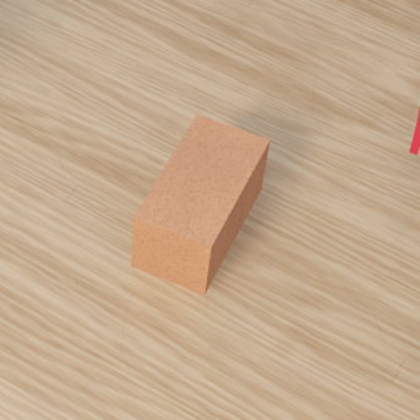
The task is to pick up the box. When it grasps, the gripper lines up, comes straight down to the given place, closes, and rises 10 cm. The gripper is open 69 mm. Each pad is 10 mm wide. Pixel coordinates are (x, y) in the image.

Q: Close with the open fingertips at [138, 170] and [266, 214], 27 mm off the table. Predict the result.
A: It's held firmly, and lifts cleanly.
